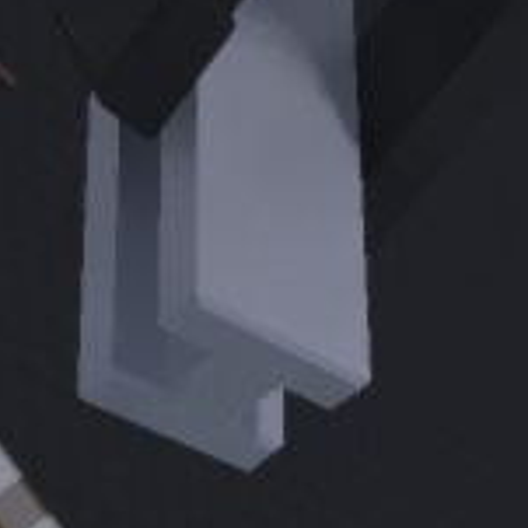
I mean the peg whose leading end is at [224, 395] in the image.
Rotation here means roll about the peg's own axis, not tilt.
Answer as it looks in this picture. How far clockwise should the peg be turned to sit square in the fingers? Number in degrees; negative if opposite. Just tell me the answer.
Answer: 6

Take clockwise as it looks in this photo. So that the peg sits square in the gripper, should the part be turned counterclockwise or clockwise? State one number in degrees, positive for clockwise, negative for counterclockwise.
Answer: 6

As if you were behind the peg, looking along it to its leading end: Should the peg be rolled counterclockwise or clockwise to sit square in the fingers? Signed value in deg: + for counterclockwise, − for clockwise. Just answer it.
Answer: 6

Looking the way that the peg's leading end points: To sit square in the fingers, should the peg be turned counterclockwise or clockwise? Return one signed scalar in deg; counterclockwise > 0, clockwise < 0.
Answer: 6
